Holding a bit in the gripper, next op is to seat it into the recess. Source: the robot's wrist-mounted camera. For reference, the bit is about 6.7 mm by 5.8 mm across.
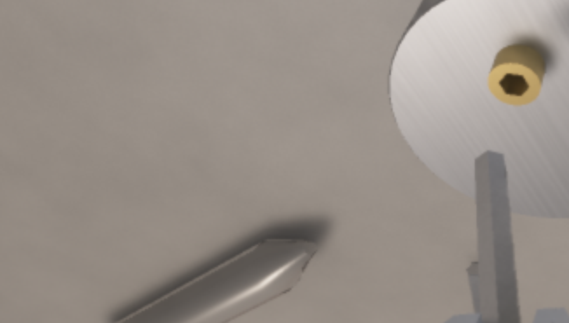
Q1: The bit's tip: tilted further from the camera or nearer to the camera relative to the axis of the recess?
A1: further
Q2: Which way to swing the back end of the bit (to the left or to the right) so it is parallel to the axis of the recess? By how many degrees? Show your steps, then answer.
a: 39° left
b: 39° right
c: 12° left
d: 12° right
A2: Tip at x=490, y=162
30 mm back along its center line: x=497, y=271
If it were straight, that would be at x=452, y=285
The difference has a component of 38.5 px to the right
At about 5.99 px/mm, that's 38.5 / 5.99 = 6.4 mm
Its back end leans asin(6.4 / 30) = 12° that way, so its tip points to the left
Answer: c
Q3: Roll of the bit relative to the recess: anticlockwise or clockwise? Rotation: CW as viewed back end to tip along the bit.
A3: clockwise
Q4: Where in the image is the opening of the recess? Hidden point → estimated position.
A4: x=514, y=84
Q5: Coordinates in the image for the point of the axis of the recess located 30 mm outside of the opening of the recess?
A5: x=486, y=176
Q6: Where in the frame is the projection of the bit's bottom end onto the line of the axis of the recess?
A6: x=490, y=161
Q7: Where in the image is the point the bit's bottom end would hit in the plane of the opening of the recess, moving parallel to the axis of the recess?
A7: x=513, y=84
